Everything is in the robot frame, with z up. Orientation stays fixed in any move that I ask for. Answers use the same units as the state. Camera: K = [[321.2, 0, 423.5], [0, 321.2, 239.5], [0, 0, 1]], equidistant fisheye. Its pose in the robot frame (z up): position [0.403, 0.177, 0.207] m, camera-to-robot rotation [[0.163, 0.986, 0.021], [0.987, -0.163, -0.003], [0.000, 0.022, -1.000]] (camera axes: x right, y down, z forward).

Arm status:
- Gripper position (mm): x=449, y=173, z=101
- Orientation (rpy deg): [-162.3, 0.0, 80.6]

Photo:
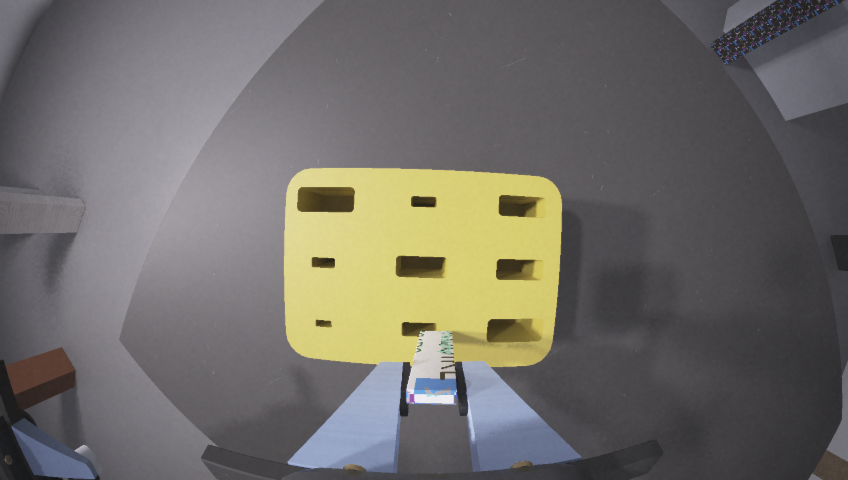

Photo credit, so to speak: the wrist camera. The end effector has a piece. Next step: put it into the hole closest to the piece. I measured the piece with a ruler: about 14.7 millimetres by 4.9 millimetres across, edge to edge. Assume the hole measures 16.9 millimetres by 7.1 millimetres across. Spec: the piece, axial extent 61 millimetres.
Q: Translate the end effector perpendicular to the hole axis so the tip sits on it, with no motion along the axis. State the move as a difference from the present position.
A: x=-4, y=-7, z=0
